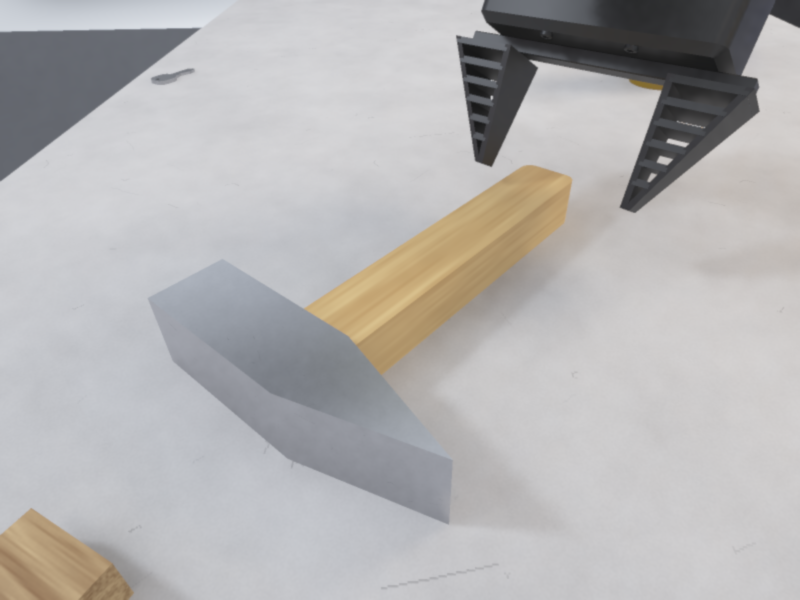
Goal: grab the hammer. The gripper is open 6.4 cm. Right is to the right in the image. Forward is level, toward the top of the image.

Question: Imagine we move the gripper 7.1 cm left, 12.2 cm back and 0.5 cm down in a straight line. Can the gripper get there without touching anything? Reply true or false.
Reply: false
